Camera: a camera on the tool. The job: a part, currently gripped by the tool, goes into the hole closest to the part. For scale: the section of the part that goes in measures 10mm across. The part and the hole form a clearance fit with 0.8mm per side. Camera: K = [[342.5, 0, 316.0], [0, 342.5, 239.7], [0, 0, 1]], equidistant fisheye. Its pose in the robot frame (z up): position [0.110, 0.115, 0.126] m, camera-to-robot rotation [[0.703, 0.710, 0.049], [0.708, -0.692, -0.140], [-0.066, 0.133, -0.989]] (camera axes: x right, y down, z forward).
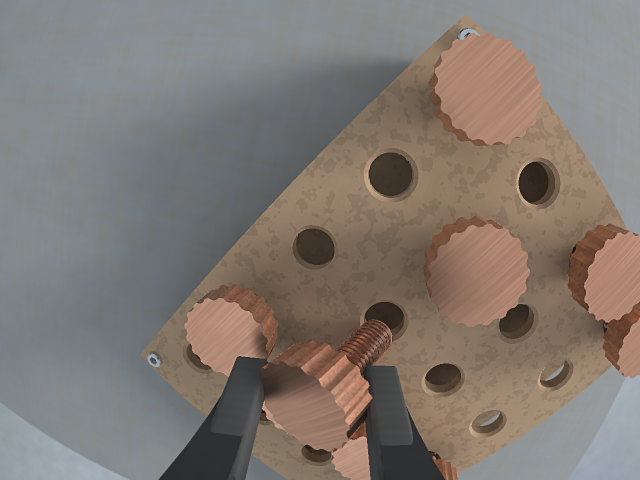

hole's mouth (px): (384, 322)
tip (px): (377, 334)
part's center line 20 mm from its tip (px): (338, 373)
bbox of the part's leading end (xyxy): [362, 318, 392, 348]
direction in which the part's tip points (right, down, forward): [0.58, -0.26, 0.77]
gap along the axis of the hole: 2.1 mm
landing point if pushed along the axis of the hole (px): (377, 330)
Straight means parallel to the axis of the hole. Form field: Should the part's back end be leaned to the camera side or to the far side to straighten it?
The back end should be leaned 2° to the camera side.
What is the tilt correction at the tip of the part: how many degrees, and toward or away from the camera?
2° away from the camera
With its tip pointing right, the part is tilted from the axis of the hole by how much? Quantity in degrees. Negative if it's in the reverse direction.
26
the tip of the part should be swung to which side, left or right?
left
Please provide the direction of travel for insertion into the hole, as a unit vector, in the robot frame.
[0.00, 0.16, -0.99]
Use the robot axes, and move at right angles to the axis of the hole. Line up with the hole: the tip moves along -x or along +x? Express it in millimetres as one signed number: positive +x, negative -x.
-0.8
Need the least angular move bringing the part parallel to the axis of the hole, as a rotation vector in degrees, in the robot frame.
[-20, 16, 3]
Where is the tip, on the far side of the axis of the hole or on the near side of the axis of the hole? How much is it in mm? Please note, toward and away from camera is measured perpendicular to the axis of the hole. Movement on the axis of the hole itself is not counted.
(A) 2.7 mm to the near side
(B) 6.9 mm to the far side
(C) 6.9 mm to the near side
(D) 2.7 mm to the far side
D
